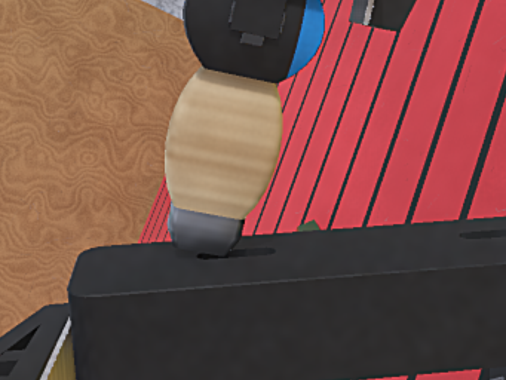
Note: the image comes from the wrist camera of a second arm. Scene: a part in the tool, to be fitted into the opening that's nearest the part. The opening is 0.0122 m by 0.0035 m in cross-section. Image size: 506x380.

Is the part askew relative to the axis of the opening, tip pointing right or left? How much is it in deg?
Left, 15 degrees
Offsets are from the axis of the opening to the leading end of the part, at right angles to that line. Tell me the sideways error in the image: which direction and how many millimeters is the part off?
Left, 5 mm
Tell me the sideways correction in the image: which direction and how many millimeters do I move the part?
Right, 5 mm
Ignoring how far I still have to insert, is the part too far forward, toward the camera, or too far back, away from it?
It's too far forward.
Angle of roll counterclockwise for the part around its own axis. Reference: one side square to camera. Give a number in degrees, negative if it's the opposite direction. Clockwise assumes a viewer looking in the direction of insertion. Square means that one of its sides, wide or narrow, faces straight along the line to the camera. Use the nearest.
7
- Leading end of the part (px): [200, 250]
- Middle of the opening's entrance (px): [236, 253]
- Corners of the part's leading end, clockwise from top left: [173, 243], [225, 252], [226, 257], [173, 247]
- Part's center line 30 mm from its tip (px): [243, 53]
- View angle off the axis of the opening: 71 degrees
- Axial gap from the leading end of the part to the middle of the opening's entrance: 1 mm
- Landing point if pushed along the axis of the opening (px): [200, 258]
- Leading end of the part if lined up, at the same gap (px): [236, 245]
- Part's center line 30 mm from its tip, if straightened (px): [188, 49]
